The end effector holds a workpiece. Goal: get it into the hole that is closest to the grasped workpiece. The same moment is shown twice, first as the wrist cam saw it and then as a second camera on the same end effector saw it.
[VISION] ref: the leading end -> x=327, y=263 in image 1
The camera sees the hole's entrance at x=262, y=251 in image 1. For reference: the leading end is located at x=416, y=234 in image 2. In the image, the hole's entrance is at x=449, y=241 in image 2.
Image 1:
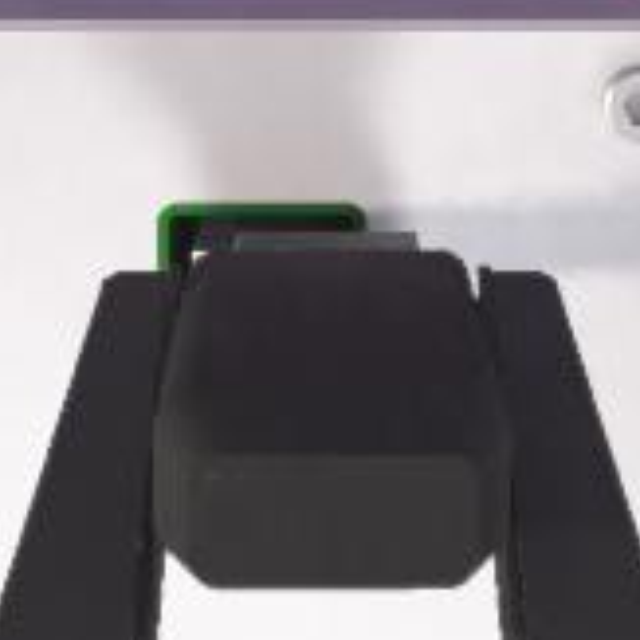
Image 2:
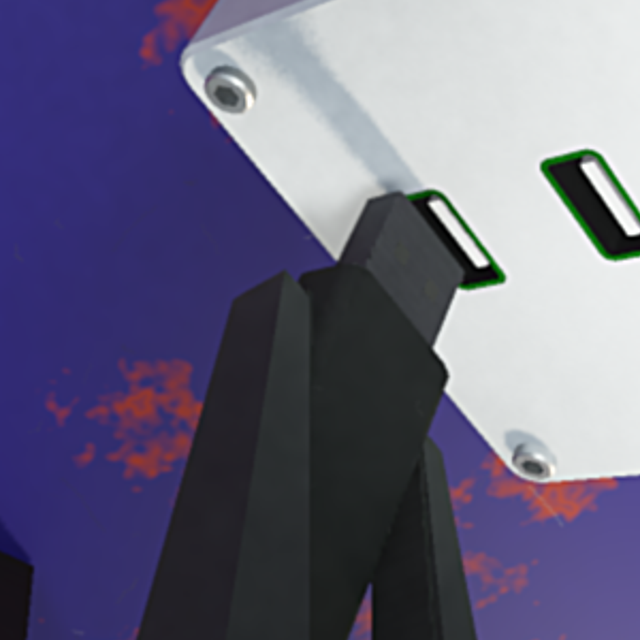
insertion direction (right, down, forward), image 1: [0.00, -0.11, 0.99]
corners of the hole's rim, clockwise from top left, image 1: x=167, y=213, x=356, y=213, x=356, y=289, x=168, y=289
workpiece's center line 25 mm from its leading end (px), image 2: x=328, y=433
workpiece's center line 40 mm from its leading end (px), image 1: x=331, y=468
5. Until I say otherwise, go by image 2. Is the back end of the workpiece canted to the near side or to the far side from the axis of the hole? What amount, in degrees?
0 deg
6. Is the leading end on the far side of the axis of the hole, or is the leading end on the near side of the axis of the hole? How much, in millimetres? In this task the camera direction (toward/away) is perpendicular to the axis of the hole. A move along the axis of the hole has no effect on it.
near side, 2.9 mm
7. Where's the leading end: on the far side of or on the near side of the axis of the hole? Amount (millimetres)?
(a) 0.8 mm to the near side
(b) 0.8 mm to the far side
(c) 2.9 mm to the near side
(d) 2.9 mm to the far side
c
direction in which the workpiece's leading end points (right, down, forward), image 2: [0.35, -0.67, 0.65]
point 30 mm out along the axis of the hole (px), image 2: x=349, y=481
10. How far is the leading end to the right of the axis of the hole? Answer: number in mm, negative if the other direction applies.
-3.3
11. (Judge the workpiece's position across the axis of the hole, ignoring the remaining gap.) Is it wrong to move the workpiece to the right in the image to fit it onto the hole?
No
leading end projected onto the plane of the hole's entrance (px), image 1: x=327, y=251
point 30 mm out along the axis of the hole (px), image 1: x=245, y=382
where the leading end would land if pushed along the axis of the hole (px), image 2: x=427, y=211
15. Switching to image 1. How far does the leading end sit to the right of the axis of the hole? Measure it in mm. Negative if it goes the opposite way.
+4.4
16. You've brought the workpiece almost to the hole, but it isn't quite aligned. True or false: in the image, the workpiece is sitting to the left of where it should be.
False
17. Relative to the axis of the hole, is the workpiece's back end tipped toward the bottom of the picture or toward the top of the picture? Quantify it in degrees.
0 deg
